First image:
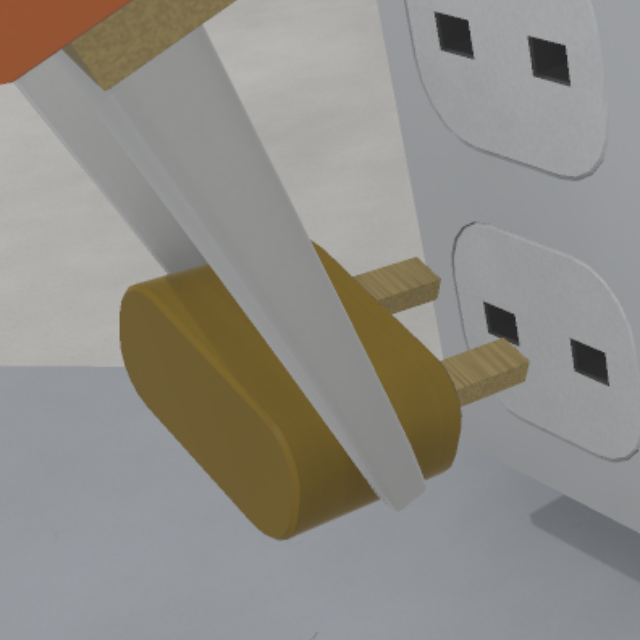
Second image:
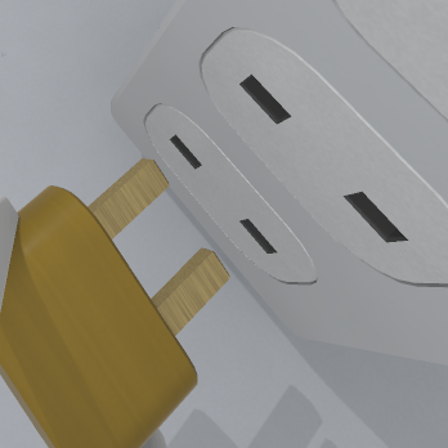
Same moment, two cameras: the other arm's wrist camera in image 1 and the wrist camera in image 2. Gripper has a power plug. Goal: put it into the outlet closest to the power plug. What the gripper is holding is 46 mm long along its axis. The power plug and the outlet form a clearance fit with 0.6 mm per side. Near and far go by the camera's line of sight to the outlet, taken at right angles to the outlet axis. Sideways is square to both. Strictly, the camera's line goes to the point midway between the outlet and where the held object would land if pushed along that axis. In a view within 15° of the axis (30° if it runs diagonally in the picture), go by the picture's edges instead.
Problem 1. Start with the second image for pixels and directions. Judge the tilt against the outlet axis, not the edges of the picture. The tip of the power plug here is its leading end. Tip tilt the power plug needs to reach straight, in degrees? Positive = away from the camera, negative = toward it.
-6°
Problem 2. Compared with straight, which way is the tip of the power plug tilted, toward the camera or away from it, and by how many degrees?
Away from the camera, 6°
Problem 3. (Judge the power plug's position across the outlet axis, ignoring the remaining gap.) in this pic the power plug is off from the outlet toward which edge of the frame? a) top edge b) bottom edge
a
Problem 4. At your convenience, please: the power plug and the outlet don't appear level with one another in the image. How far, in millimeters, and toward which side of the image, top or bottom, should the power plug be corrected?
Toward the bottom, 1.1 mm
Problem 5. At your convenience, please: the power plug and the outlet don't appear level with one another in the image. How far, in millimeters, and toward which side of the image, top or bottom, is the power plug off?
Toward the top, 1.1 mm
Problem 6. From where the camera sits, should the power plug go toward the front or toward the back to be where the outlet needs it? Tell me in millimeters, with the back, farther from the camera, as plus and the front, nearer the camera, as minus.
+8.8 mm
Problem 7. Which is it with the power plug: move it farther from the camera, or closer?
Move it farther from the camera, 8.8 mm.
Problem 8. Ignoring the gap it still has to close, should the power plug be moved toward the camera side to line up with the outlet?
No
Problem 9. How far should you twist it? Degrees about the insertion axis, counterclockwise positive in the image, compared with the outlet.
+20
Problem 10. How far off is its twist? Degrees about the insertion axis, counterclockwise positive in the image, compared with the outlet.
-20
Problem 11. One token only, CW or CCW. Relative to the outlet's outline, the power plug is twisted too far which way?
CW
